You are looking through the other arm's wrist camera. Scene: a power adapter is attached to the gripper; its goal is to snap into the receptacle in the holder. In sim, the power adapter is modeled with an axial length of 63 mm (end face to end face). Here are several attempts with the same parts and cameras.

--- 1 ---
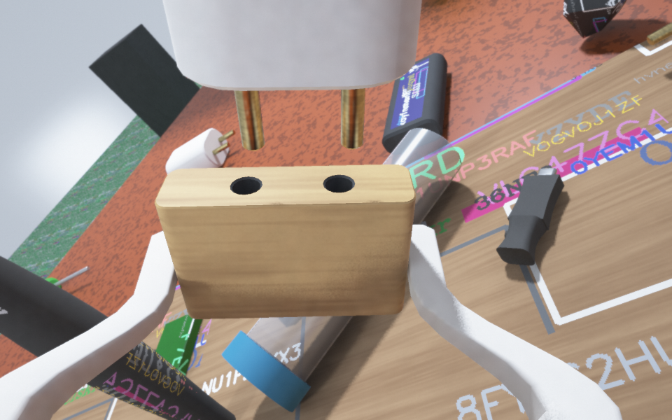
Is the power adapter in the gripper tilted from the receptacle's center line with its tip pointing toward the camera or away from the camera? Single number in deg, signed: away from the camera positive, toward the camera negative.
2
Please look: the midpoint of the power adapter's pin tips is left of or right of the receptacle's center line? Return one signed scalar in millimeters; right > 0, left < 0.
2.6
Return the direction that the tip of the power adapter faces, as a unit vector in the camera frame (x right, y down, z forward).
[0.00, 0.77, 0.64]

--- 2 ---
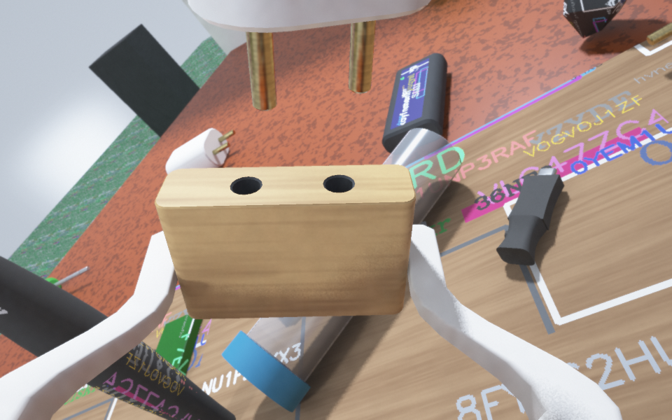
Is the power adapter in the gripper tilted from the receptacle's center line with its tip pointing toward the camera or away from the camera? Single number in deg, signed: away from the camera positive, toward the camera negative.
2
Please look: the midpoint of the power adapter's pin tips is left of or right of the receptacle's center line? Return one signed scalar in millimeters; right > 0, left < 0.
5.1
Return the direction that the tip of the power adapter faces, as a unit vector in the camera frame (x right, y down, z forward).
[-0.02, 0.77, 0.64]

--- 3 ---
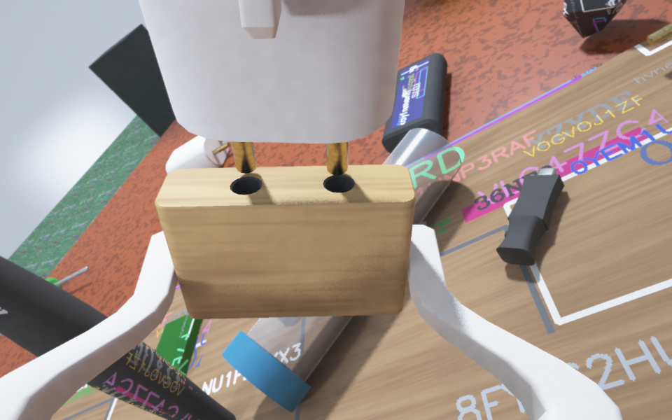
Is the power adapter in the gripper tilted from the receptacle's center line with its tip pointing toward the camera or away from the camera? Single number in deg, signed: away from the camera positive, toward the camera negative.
10
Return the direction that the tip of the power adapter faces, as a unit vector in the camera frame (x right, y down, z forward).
[0.00, 0.67, 0.75]

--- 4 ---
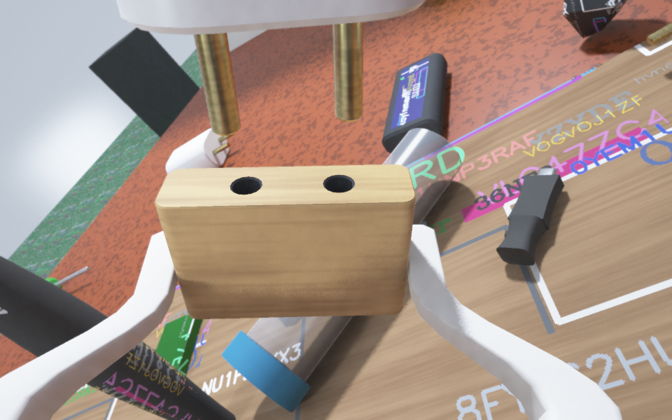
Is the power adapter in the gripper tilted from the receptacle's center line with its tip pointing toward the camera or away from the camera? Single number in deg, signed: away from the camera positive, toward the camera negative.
-3
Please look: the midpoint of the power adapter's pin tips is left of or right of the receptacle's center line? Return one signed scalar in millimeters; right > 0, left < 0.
0.2
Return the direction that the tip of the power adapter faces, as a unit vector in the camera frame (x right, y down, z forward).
[0.03, 0.82, 0.57]

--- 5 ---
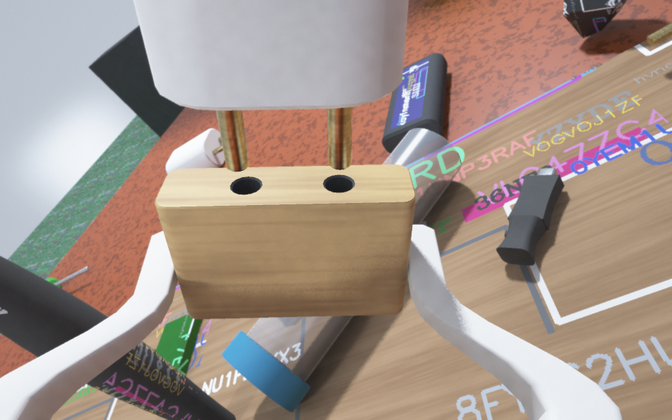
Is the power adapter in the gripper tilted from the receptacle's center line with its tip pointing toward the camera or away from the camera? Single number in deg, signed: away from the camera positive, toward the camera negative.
0
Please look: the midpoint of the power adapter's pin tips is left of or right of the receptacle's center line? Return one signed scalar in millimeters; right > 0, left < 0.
-0.4
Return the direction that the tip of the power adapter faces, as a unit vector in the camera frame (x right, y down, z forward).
[0.01, 0.79, 0.61]
